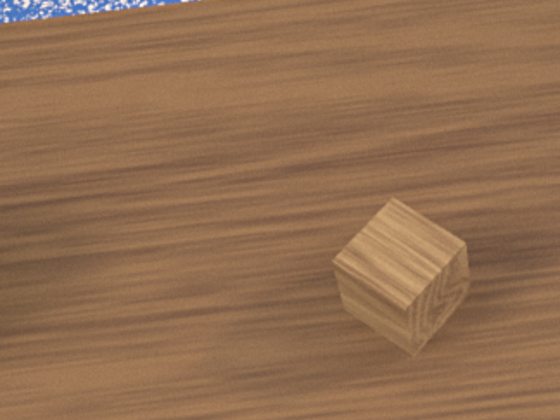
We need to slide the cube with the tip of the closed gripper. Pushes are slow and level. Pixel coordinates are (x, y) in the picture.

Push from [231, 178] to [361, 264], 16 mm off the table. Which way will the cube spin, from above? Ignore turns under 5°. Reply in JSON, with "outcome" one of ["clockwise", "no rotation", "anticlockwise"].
{"outcome": "anticlockwise"}
